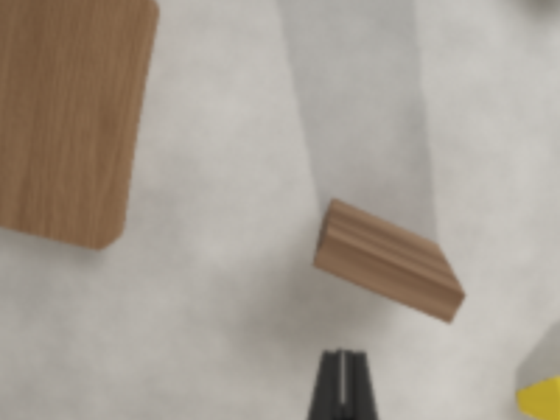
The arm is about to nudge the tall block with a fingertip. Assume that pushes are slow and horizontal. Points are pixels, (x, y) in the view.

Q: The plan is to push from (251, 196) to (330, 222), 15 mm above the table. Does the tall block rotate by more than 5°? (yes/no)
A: no
